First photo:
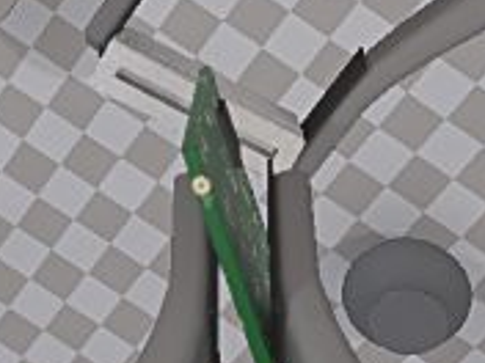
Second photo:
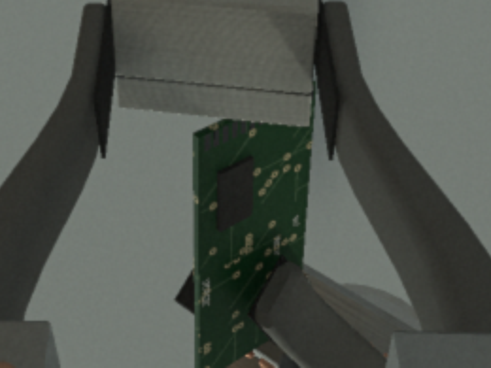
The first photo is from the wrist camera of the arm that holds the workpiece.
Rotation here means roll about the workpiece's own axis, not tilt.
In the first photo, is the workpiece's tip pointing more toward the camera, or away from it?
Away
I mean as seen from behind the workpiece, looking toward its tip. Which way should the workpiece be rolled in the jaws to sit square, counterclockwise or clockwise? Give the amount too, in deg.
17° clockwise
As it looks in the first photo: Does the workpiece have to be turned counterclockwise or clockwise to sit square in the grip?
Clockwise
